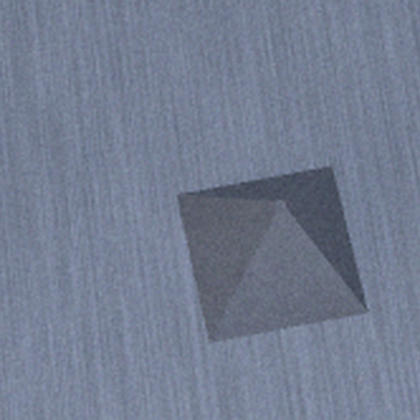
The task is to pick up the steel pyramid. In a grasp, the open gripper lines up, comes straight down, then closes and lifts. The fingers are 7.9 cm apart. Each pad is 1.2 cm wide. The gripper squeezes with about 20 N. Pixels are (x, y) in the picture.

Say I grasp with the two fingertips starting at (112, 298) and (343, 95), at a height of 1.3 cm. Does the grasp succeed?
No
